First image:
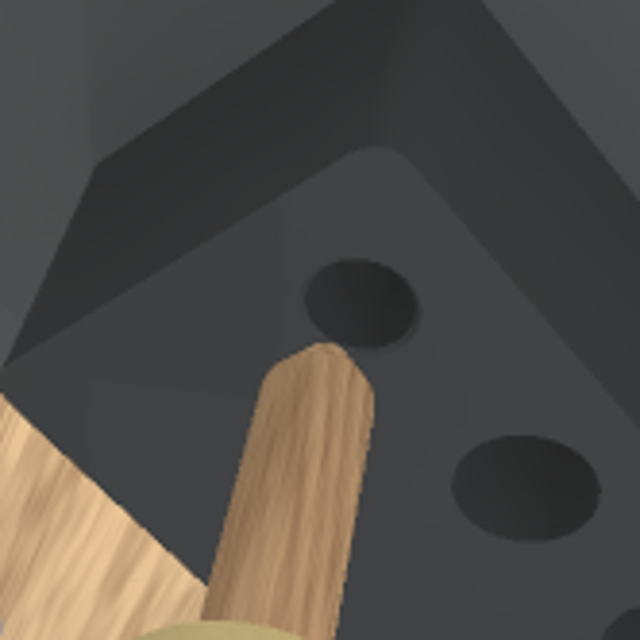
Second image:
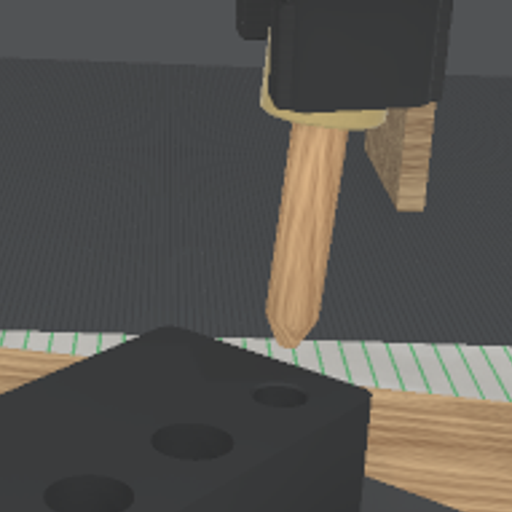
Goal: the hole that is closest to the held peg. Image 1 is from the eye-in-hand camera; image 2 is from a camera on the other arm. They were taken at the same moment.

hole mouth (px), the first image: x=359, y=308
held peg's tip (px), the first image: x=326, y=360
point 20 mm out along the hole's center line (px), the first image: x=325, y=458
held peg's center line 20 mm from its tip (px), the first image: x=292, y=512
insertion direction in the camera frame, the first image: [0.19, -0.65, 0.74]
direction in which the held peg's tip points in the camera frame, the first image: [0.17, -0.60, 0.78]
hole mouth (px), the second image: x=280, y=394
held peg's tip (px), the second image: x=287, y=344
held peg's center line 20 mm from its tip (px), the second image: x=303, y=239
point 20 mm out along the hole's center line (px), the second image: x=287, y=291
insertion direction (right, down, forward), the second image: [-0.04, 0.92, 0.39]
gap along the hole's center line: 0.0092 m
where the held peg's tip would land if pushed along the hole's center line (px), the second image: x=284, y=390
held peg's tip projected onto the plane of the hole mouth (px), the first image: x=341, y=296

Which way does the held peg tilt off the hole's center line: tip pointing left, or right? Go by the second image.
left

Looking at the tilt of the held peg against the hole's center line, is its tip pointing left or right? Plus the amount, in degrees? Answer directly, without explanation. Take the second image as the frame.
4° left

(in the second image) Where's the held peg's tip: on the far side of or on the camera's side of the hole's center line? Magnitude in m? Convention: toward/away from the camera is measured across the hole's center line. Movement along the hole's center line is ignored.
0.0019 m to the far side

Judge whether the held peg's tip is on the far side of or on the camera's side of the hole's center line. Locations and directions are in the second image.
far side

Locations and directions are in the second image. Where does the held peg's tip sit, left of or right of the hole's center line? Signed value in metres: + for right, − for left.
0.0007
